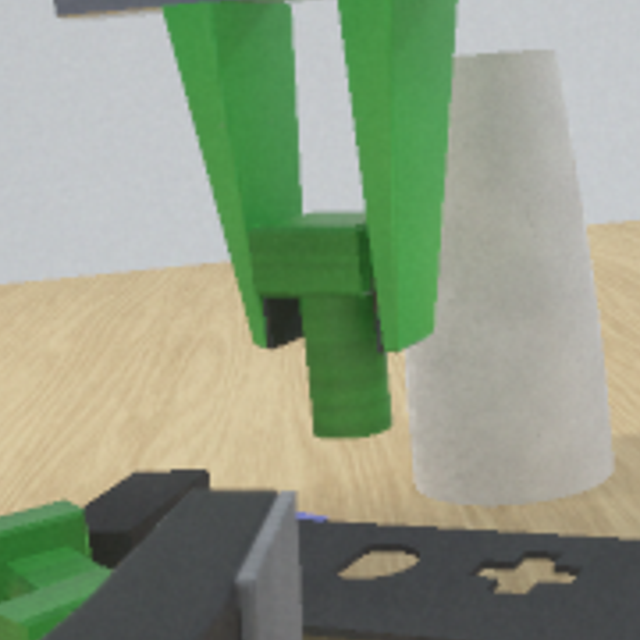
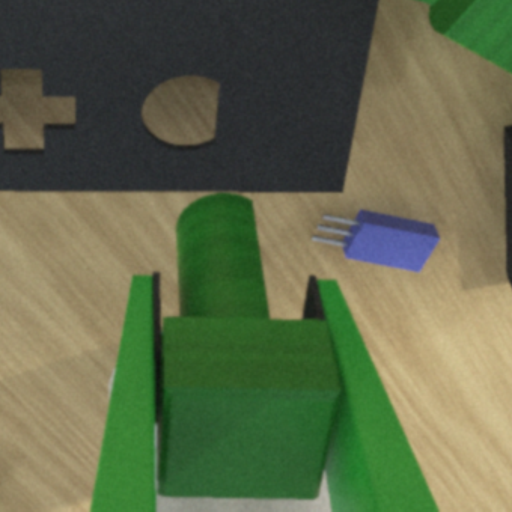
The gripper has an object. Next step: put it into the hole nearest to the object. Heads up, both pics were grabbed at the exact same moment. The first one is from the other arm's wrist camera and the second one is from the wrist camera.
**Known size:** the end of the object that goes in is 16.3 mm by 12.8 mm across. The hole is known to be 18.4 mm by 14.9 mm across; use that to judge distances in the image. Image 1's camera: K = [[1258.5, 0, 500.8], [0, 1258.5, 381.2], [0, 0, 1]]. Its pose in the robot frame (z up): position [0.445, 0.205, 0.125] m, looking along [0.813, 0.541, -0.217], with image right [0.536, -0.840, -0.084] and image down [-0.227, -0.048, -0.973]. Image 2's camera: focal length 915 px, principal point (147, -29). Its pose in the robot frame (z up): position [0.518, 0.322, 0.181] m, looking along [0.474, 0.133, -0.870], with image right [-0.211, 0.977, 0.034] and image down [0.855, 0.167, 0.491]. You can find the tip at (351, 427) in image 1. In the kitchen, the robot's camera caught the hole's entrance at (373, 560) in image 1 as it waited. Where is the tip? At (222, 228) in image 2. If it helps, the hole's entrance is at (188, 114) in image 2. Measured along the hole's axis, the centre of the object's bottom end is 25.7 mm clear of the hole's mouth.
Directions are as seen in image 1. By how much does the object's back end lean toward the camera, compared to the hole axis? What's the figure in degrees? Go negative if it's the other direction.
+2
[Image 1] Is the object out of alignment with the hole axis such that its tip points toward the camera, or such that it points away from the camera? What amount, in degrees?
away, 2°
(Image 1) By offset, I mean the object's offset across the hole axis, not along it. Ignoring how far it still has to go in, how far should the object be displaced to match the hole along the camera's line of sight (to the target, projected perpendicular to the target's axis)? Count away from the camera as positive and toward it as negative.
-6.1 mm
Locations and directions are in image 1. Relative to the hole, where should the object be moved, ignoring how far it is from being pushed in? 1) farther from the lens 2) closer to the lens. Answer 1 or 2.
2
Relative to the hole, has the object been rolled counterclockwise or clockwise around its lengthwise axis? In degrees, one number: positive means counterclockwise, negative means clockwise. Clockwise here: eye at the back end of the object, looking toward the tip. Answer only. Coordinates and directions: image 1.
0
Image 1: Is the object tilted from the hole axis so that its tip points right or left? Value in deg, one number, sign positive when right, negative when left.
-1
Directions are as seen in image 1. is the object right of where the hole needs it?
no
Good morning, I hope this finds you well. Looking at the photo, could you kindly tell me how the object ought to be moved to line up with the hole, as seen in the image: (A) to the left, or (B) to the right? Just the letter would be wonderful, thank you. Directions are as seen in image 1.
B
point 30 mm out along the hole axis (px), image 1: (356, 412)
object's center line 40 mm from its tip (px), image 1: (332, 225)
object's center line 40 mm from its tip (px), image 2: (244, 442)
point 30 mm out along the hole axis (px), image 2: (201, 227)
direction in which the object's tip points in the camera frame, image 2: [0.00, -0.47, 0.88]
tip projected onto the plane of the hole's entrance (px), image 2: (208, 133)
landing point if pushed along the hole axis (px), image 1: (365, 550)
